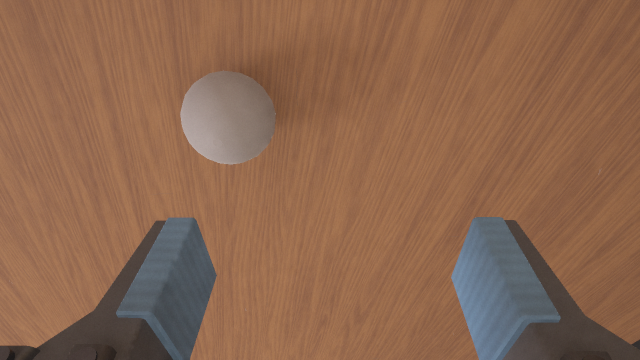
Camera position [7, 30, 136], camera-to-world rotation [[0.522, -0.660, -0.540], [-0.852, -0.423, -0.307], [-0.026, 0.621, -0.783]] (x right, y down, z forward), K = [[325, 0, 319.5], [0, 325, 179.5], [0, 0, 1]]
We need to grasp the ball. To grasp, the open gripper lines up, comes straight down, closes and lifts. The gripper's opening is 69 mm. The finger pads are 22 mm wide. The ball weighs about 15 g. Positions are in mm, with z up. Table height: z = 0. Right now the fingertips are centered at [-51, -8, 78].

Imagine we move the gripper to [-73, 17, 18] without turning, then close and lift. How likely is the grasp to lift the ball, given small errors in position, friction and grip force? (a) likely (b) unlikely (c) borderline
a

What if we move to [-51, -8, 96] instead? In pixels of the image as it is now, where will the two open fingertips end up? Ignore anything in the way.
[184, 310] and [485, 313]
